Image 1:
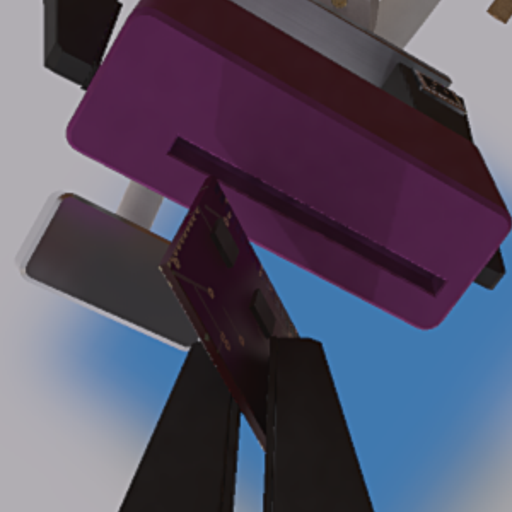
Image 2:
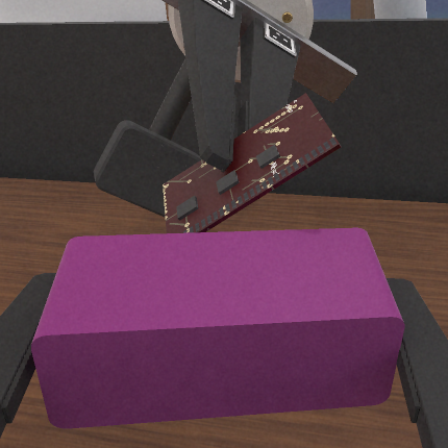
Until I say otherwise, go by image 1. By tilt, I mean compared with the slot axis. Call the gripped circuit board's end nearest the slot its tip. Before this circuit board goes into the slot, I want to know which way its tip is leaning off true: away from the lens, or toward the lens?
Away from the lens
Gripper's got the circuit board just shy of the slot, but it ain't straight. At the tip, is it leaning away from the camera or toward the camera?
Away
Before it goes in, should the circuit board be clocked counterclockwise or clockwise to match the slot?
counterclockwise
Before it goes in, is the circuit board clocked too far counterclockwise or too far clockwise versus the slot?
clockwise
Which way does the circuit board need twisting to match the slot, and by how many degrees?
Counterclockwise, 33°
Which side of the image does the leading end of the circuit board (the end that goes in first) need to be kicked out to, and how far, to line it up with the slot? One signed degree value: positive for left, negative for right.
5°
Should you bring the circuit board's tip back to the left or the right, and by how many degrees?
The left, 5°
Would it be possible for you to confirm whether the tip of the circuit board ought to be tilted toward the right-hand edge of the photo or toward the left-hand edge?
It ought to be tilted toward the left-hand edge.
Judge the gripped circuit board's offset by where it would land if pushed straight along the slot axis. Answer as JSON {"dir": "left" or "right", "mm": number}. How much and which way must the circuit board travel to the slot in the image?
{"dir": "right", "mm": 5.8}
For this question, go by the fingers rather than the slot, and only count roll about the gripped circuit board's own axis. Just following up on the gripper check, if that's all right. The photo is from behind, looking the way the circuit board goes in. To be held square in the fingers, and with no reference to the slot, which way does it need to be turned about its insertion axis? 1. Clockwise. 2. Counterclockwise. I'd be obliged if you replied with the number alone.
1
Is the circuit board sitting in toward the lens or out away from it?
out
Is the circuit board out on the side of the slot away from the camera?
Yes
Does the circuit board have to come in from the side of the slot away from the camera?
Yes
